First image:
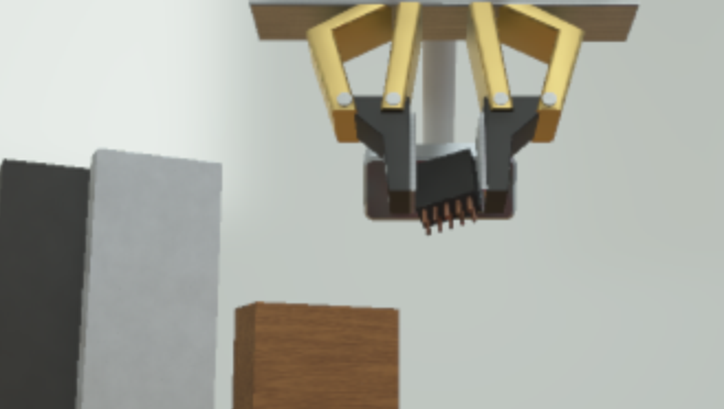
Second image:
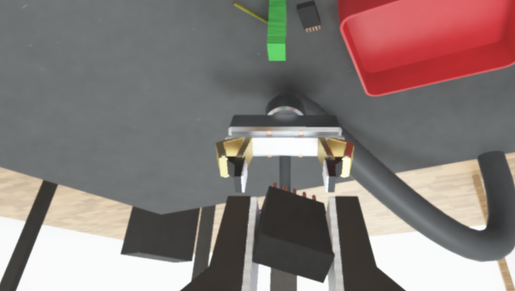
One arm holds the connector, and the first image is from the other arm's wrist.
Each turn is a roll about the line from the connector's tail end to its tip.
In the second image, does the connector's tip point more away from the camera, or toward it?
away
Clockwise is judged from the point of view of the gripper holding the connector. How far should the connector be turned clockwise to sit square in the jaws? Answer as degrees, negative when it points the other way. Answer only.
-19
